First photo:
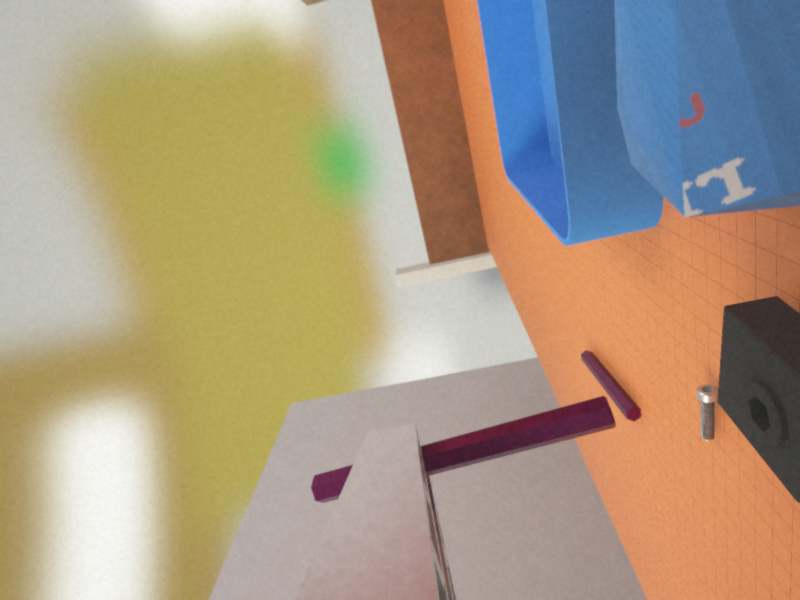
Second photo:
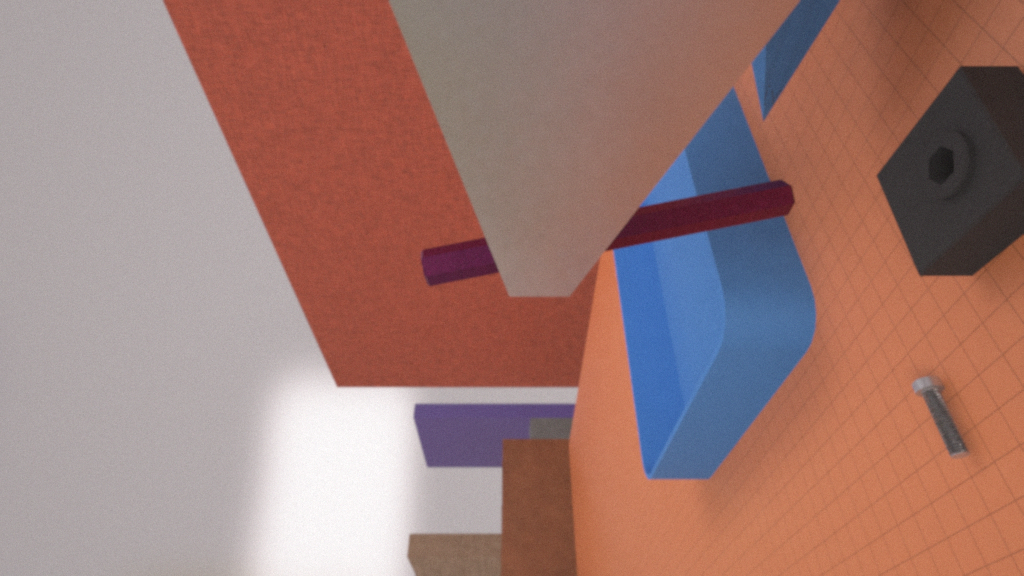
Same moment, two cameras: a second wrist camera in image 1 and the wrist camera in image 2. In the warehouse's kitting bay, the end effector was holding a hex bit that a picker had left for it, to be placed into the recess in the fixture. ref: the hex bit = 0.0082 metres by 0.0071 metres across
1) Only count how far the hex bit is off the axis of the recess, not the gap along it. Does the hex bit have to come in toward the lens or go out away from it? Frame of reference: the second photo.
in
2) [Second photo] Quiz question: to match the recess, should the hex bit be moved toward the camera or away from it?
Toward it
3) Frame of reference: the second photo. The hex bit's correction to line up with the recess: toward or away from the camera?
Toward
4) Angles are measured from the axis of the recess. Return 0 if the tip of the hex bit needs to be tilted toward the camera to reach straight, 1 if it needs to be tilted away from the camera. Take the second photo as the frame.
0
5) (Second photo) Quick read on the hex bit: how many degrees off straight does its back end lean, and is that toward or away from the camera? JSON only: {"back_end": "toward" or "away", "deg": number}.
{"back_end": "toward", "deg": 4.4}
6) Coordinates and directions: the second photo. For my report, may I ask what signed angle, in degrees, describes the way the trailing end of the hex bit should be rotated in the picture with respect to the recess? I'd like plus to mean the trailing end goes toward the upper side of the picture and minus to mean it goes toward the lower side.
+10.7°
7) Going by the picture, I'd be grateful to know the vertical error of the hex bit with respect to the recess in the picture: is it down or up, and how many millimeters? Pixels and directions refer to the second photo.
Down, 6.7 mm
